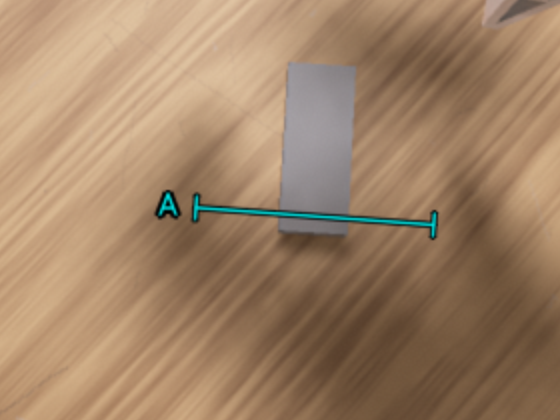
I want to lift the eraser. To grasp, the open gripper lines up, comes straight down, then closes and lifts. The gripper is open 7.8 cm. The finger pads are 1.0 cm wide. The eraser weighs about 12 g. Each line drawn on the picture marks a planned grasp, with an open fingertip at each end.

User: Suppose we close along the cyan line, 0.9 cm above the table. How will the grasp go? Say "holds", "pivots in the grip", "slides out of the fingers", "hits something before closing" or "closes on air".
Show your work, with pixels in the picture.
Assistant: Open fingertips: (195, 207) and (433, 224)
Way in: clear.
The fingers overlap it by 0.3 cm from their tips.
Width at the pads: 2.2 cm
Once gripped, the pads press on it head-on.
Weight: about 12 g
Center of mass: (316, 150), 2.2 cm horizontally from the middle of where it's gripped
The pads can hold that.
Answer: holds
